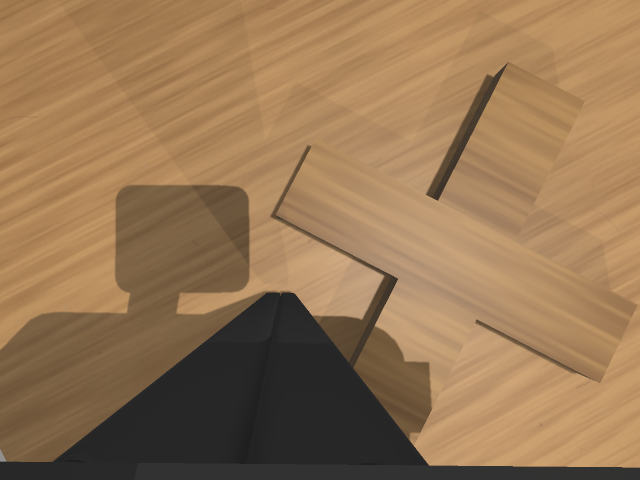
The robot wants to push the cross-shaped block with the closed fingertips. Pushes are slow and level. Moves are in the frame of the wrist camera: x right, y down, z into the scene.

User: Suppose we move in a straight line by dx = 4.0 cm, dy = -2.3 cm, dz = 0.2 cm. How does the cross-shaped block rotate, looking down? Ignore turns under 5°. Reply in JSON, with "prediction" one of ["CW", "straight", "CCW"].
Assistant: {"prediction": "CW"}

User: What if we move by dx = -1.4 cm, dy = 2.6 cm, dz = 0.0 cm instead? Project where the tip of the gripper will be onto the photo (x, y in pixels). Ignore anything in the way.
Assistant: (237, 376)

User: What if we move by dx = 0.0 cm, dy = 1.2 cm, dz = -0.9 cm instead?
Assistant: (278, 340)
